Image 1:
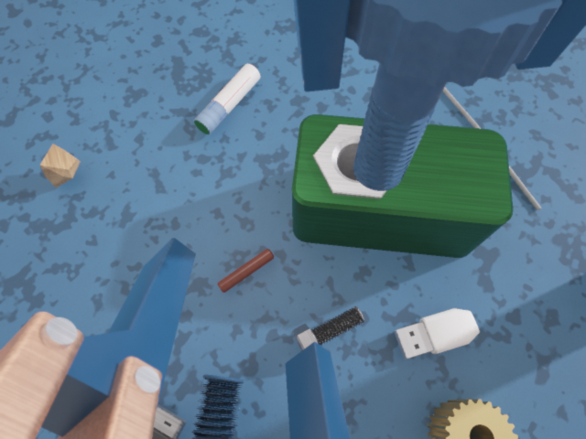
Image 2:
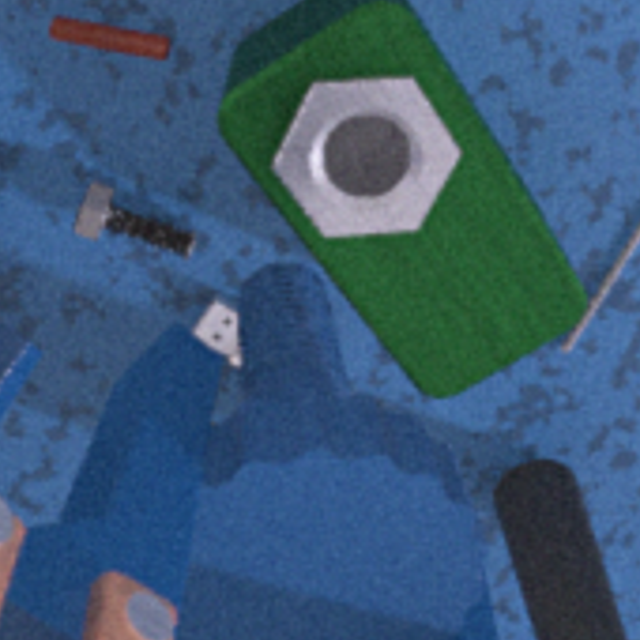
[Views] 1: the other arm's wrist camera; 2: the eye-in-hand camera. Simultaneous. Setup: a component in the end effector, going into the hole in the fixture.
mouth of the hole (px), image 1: (359,158)
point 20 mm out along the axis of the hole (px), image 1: (367,128)
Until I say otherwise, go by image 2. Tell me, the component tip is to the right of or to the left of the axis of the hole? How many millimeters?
left, 16 mm
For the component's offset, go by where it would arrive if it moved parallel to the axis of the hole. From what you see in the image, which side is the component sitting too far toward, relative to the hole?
The left
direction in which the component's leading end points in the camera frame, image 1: [-0.02, 0.45, 0.89]
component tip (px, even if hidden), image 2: (283,301)
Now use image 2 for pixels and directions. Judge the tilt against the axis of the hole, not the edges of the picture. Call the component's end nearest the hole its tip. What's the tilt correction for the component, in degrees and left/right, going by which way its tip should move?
4° right
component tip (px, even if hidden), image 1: (377,170)
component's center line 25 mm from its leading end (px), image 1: (396,116)
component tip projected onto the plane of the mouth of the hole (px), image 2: (285,229)
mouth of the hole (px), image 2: (367,160)
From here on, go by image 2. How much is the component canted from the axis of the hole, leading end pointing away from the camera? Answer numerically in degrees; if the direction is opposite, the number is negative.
1
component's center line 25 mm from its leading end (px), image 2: (292,382)
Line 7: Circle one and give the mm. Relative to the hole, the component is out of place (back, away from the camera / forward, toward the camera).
Back, away from the camera, 13 mm
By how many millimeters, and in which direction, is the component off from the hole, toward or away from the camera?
13 mm away from the camera
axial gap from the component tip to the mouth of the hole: 28 mm
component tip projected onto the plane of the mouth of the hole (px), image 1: (364,208)
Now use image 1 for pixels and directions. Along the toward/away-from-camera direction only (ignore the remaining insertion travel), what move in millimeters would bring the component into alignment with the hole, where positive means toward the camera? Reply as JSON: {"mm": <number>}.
{"mm": -20}
